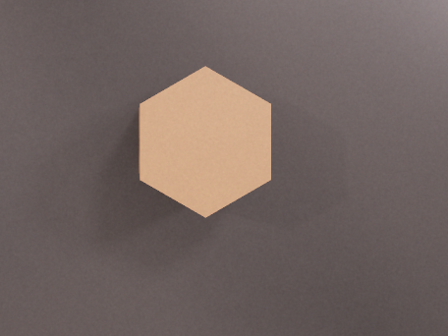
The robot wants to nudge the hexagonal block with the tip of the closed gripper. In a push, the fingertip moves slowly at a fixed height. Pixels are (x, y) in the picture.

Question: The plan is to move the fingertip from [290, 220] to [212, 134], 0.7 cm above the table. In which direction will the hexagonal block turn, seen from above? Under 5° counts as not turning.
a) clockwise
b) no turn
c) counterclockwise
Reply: c
